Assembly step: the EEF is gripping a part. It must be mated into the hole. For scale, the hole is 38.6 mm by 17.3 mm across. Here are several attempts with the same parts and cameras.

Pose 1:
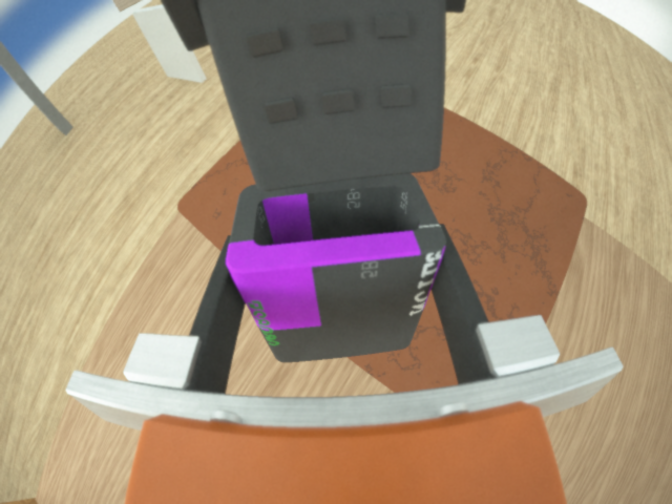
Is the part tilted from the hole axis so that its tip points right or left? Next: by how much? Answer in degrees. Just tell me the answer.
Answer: right, 5°
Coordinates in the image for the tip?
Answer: (346, 161)

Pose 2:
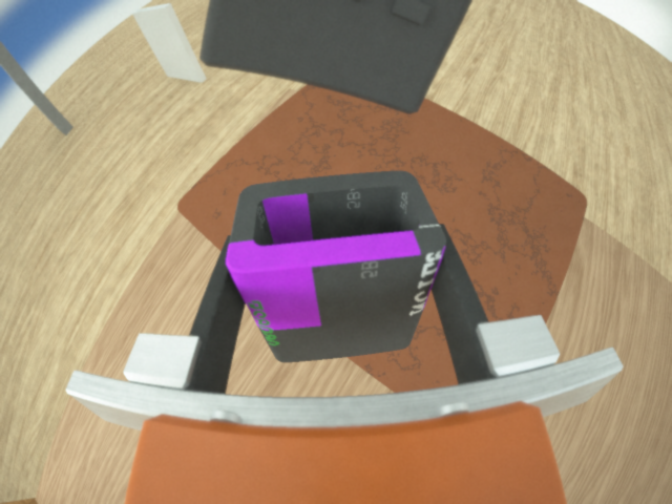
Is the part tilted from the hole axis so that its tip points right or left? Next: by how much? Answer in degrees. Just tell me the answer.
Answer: left, 20°
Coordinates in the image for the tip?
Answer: (311, 74)

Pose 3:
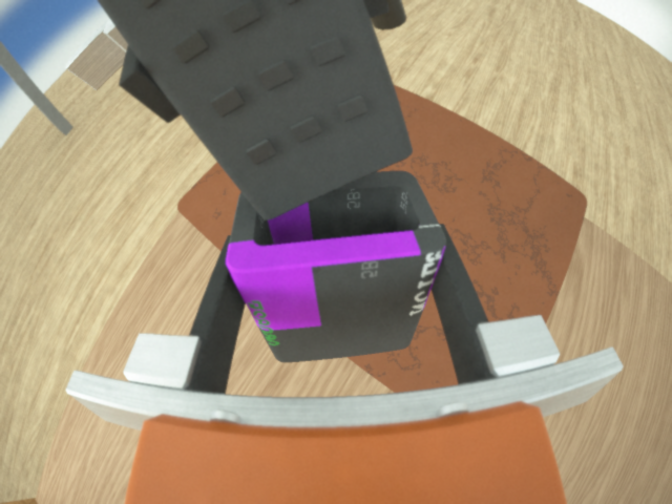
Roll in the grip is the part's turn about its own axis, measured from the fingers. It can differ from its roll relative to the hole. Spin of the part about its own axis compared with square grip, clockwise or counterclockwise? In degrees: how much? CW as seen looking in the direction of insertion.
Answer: 0°
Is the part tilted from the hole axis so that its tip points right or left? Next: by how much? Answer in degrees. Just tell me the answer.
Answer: right, 19°
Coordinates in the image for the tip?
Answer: (331, 171)

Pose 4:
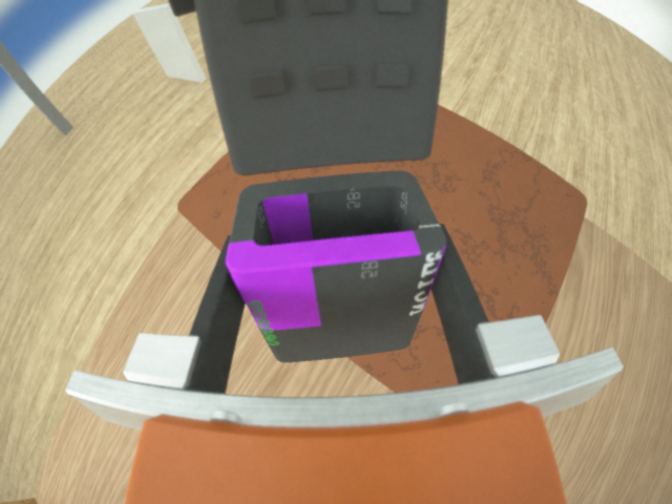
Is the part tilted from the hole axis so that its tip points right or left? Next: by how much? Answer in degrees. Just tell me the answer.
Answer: 0°
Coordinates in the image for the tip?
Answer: (331, 147)

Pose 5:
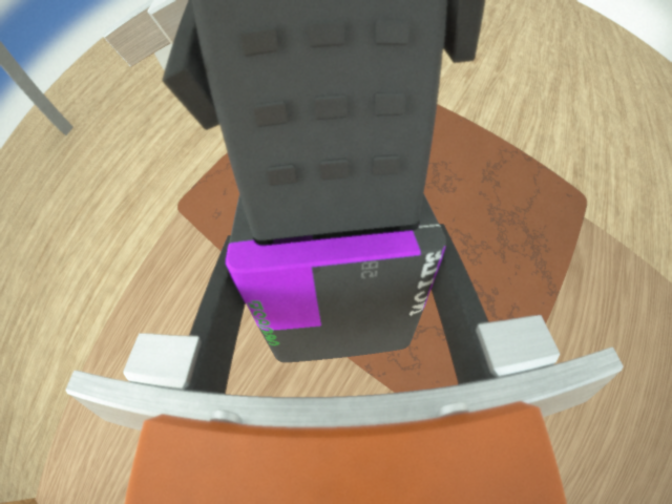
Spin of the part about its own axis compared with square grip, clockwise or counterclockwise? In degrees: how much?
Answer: 0°
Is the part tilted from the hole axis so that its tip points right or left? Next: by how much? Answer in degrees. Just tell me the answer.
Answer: 0°
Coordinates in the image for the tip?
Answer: (334, 210)

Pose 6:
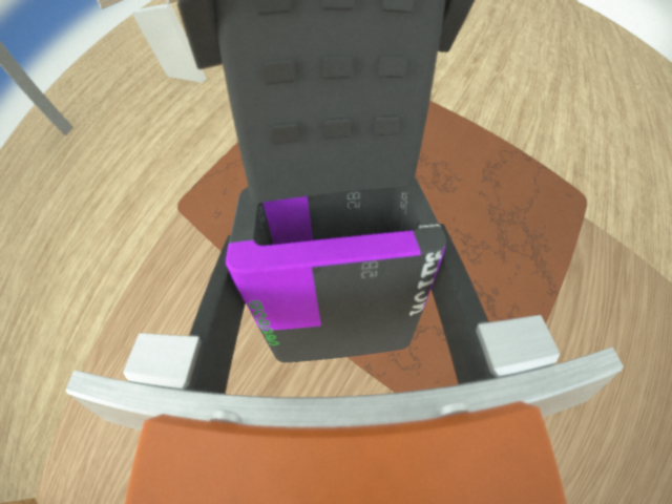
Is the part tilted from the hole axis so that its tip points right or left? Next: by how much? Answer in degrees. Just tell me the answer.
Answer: left, 2°
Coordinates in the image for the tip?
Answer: (330, 174)
